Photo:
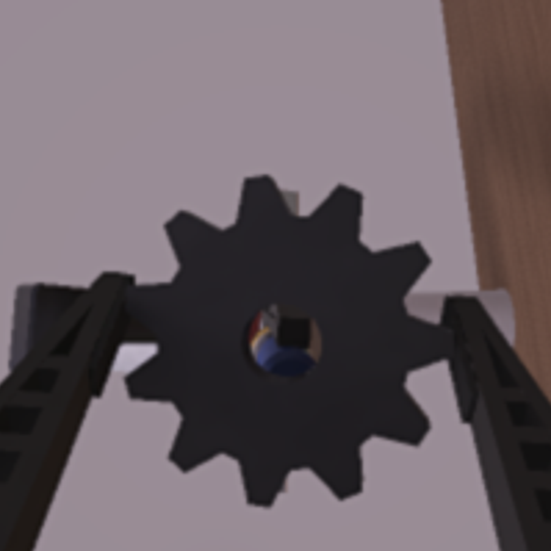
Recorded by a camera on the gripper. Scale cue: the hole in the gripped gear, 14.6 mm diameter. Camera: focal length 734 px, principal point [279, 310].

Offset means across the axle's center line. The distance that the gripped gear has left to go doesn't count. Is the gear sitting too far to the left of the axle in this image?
Yes

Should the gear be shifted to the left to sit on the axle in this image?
No

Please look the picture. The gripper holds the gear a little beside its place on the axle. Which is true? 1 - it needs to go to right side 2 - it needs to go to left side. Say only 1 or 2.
1

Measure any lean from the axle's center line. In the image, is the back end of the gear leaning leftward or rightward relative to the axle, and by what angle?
Leftward, 10°

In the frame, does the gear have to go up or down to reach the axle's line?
It has to go down in the frame.

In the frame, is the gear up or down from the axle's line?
It's up from the line in the frame.

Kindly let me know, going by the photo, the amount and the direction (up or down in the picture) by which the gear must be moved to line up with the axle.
Down, 9 mm
